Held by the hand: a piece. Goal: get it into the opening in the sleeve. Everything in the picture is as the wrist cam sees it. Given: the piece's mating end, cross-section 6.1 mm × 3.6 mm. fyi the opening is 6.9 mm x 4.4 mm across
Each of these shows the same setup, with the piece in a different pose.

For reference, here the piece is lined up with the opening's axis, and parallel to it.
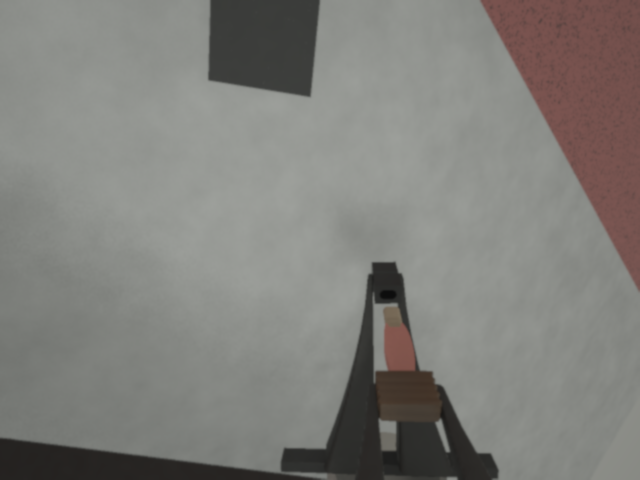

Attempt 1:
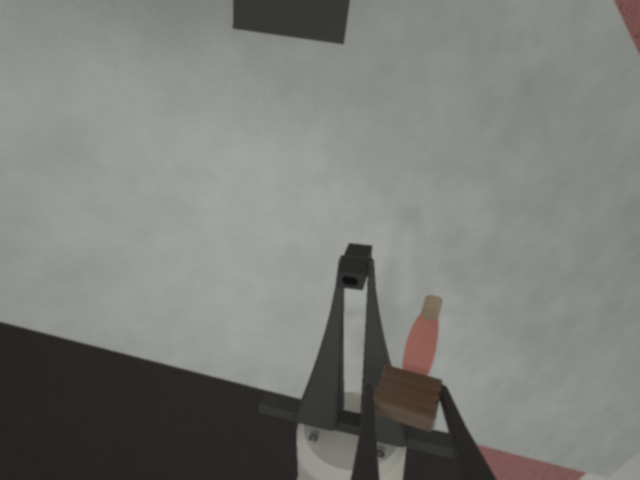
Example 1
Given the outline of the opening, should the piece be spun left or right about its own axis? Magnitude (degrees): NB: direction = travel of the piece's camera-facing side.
Right, 2°
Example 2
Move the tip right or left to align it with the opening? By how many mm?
Left, 32.2 mm
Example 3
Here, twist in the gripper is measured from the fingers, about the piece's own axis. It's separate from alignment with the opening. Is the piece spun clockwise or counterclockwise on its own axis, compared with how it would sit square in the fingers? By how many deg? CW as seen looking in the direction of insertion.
Counterclockwise, 1°

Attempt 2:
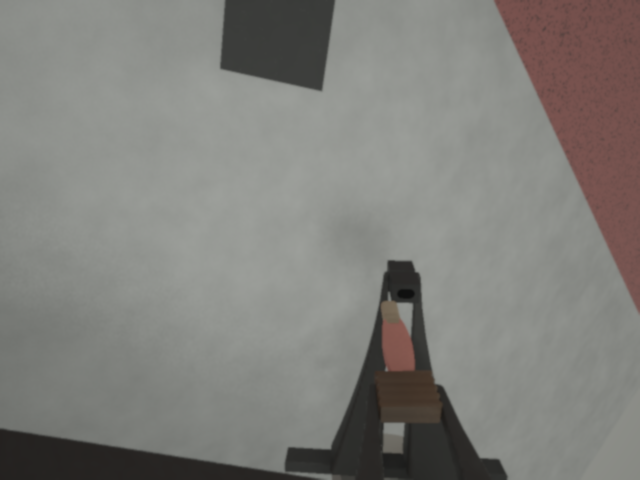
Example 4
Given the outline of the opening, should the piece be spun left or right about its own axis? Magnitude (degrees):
Right, 2°
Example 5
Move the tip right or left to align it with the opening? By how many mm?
Right, 7.2 mm
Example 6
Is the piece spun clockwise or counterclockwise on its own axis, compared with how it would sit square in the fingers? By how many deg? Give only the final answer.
0°

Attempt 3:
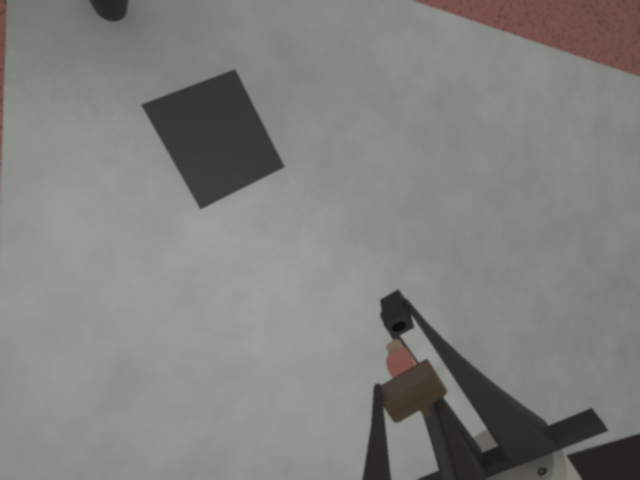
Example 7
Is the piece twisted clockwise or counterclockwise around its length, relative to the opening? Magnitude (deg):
Clockwise, 2°
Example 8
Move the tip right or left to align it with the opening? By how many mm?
Right, 3.6 mm
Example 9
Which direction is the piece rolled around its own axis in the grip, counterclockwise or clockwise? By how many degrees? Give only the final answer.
Counterclockwise, 31°

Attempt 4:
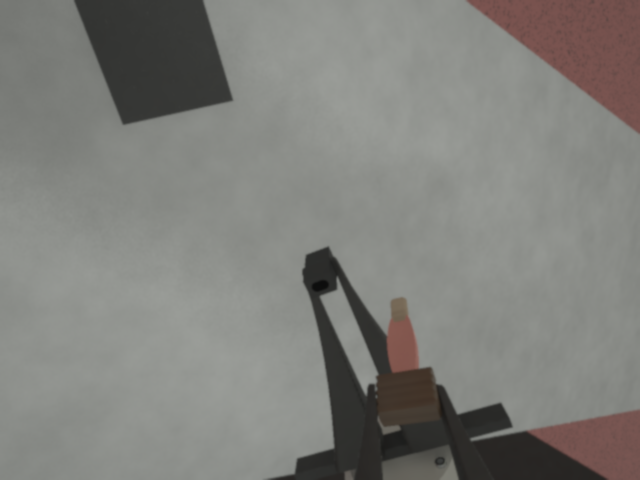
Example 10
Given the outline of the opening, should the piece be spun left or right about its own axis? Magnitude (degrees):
Left, 3°
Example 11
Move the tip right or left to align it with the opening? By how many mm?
Left, 28.1 mm
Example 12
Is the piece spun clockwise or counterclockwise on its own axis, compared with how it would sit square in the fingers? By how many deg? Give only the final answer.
Counterclockwise, 17°

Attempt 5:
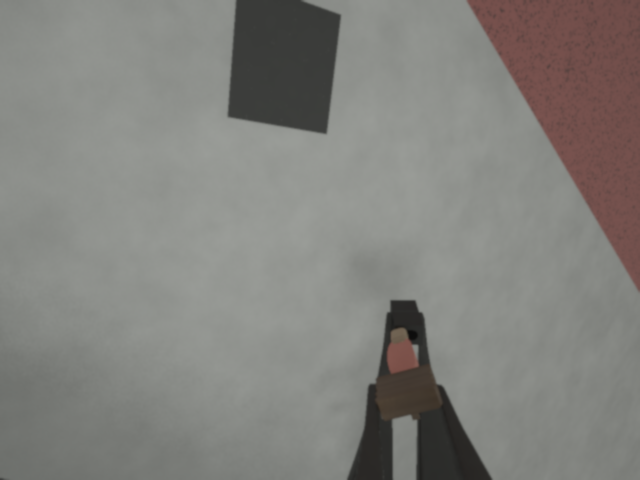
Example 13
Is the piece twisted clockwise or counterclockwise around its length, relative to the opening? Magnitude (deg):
Counterclockwise, 19°
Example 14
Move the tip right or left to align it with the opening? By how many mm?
Right, 3.5 mm
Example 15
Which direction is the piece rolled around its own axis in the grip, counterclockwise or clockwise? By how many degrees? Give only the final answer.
Counterclockwise, 18°

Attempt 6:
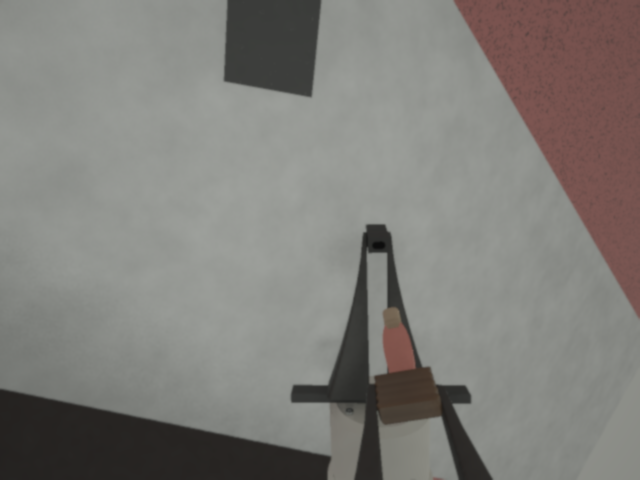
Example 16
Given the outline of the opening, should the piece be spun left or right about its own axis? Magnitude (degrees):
Right, 12°
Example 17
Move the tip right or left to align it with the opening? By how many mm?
Right, 1.4 mm
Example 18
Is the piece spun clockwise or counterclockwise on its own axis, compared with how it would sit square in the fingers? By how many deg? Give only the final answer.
Counterclockwise, 12°

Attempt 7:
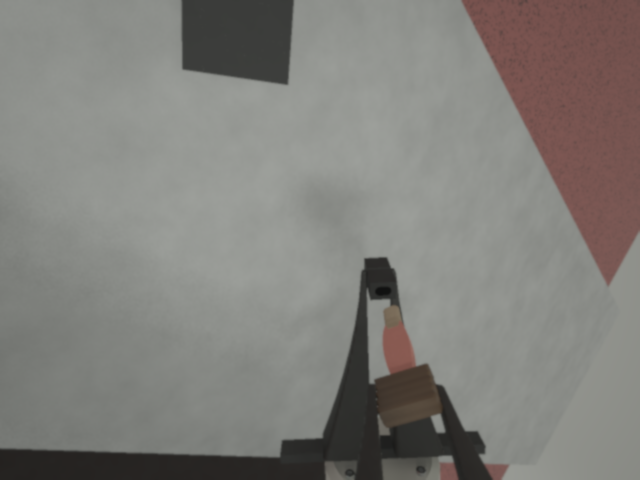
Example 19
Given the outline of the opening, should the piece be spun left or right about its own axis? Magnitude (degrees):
Right, 22°
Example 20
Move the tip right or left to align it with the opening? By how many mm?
Left, 0.7 mm
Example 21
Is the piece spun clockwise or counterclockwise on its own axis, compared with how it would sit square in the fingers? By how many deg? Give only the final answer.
Counterclockwise, 22°
